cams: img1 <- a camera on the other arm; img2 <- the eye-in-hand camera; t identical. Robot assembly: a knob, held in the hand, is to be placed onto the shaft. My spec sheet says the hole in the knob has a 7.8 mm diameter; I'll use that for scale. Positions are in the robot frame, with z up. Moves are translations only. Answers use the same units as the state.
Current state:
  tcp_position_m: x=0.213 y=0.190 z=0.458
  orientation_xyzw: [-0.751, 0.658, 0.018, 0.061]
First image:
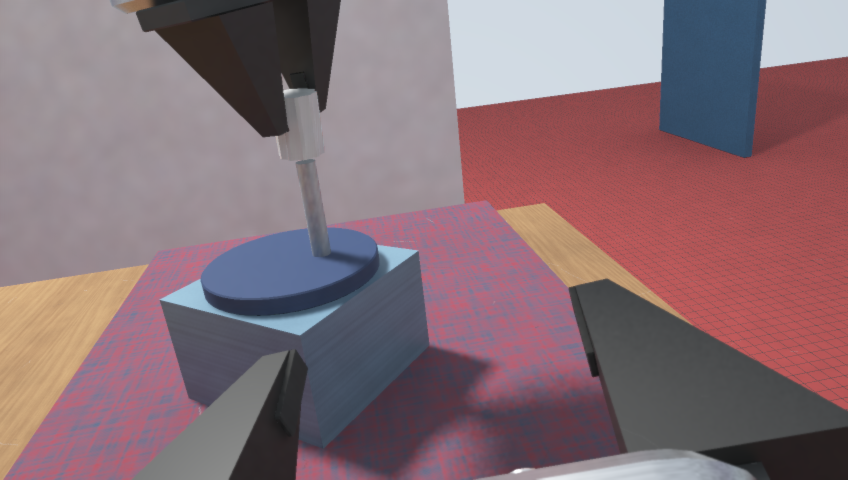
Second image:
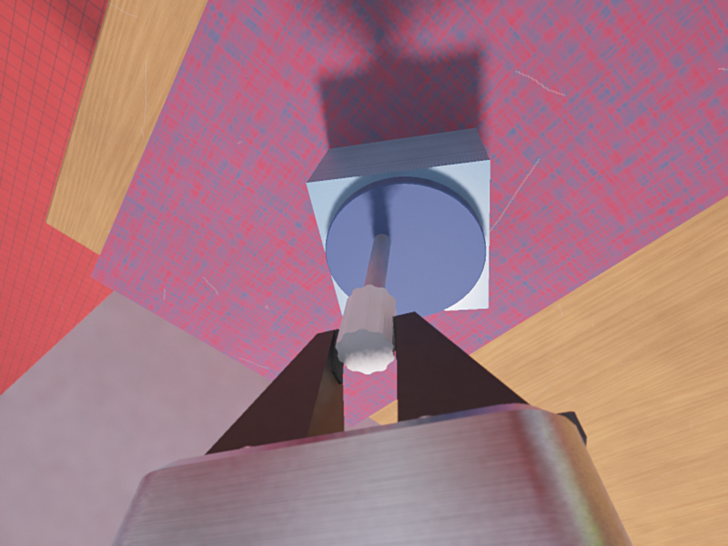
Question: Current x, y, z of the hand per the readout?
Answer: x=0.213 y=0.190 z=0.458
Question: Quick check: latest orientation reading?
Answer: [-0.751, 0.658, 0.018, 0.061]
